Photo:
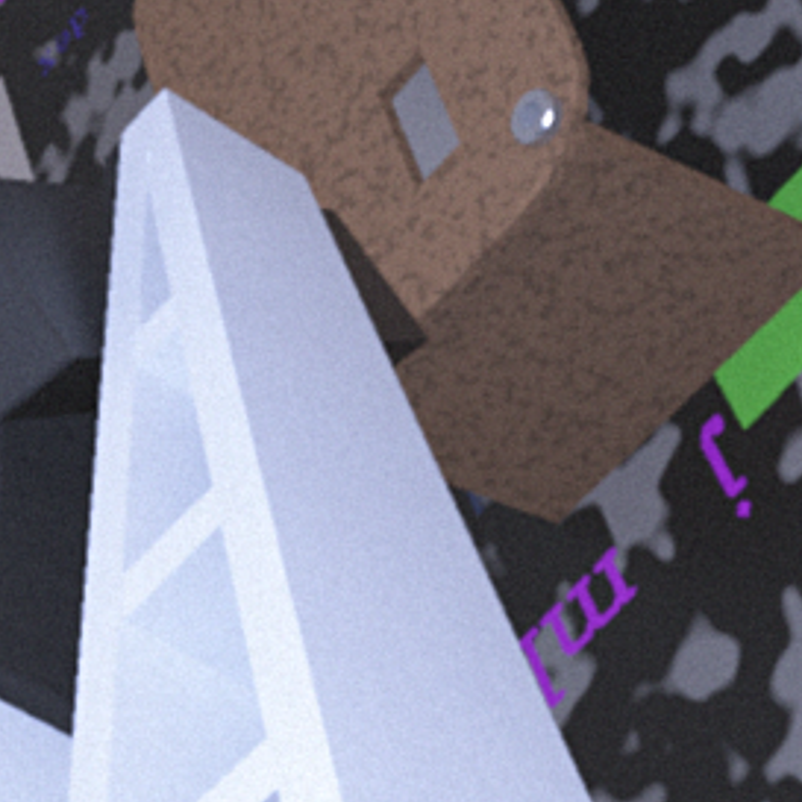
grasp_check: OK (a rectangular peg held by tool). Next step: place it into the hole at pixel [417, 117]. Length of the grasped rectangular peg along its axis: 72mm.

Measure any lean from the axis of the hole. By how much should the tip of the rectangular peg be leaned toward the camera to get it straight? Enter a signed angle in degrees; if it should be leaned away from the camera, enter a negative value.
38°
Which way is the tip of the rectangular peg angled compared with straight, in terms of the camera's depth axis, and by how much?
Away from the camera, 38°
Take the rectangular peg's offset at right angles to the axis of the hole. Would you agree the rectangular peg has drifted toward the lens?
Yes
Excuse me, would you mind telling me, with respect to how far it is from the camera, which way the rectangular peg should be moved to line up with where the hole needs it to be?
Farther from the camera
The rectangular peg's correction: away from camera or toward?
Away from the camera.
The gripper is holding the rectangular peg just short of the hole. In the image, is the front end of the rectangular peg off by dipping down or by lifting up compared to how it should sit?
up
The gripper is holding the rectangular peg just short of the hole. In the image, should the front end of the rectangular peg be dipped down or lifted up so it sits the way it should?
down
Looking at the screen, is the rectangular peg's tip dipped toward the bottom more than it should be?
No
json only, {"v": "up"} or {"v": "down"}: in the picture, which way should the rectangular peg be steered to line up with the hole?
{"v": "up"}
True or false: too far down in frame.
True
